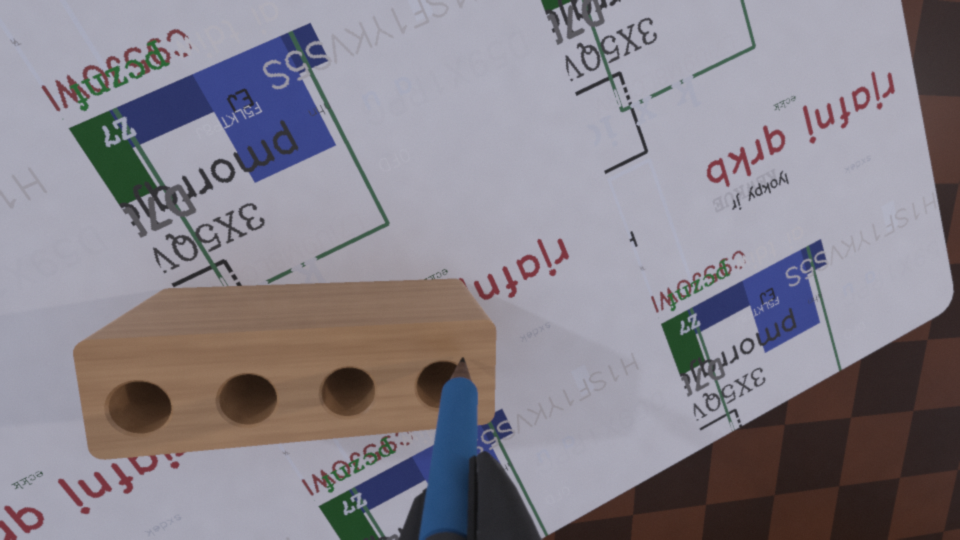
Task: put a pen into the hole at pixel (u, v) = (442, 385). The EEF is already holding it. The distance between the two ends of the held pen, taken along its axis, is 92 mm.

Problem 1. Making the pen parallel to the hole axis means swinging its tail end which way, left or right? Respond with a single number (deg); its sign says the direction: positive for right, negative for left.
12.1

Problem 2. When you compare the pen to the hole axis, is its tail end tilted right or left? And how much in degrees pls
12.1 degrees left

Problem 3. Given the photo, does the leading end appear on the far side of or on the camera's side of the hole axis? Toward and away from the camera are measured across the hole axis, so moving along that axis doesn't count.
Camera's side

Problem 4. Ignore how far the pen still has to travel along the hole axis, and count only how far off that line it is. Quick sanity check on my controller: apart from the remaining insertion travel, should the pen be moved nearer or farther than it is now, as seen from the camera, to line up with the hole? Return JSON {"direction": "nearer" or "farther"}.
{"direction": "farther"}

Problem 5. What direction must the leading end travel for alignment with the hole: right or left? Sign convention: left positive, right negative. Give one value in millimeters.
10
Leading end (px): (462, 358)
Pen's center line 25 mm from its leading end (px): (459, 395)
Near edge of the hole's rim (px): (433, 364)
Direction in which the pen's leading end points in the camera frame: [0.00, -0.25, 0.97]
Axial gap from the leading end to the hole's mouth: 2 mm
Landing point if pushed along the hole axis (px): (461, 355)
